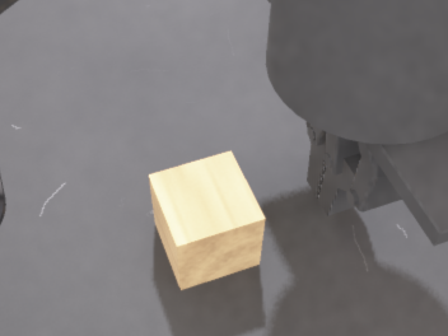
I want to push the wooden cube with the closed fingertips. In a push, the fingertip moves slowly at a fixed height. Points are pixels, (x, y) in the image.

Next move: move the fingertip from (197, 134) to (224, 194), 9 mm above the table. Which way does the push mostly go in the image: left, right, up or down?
down

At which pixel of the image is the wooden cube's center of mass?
(205, 221)

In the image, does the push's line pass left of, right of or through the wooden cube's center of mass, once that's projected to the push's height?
Right of it

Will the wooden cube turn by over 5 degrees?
Yes.
